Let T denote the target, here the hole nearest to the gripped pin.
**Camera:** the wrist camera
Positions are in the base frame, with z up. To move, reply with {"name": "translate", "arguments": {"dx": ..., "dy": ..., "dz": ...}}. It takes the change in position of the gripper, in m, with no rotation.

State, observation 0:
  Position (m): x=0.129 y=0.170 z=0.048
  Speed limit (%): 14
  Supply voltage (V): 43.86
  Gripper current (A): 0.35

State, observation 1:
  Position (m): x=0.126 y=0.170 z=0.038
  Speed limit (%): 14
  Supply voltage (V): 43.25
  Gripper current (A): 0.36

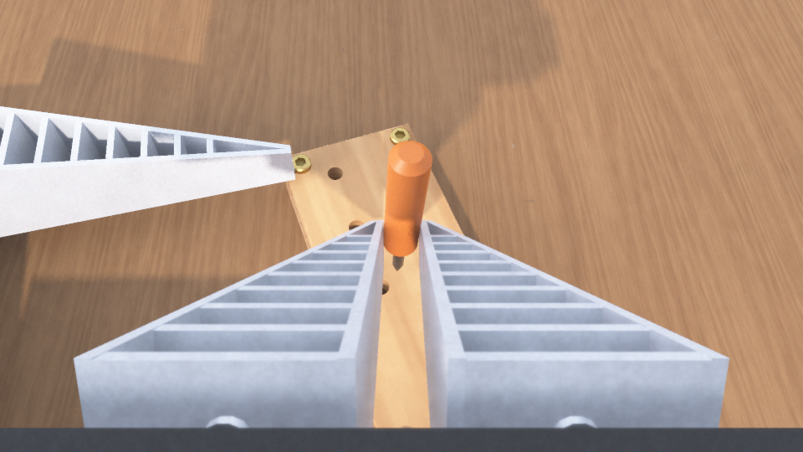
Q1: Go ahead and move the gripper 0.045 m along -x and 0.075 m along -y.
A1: {"name": "translate", "arguments": {"dx": -0.045, "dy": -0.075, "dz": 0.000}}
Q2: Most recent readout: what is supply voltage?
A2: 43.25 V
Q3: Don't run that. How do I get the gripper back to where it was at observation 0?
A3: {"name": "translate", "arguments": {"dx": 0.003, "dy": 0.000, "dz": 0.010}}
